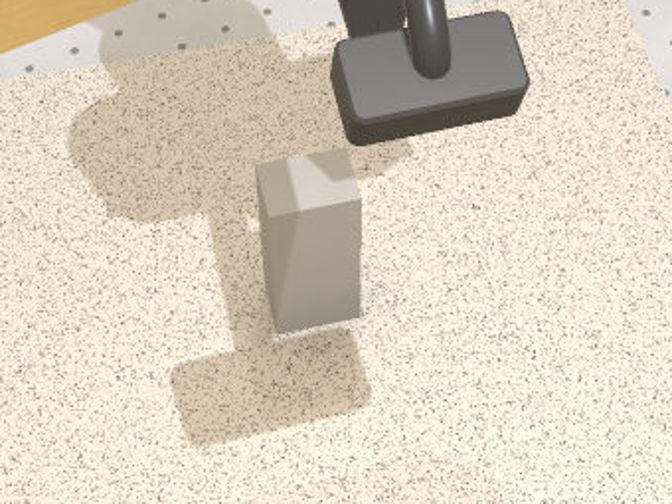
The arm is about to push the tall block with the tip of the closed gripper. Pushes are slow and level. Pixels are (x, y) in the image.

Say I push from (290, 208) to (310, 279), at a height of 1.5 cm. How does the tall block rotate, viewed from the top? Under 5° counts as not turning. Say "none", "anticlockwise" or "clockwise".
none
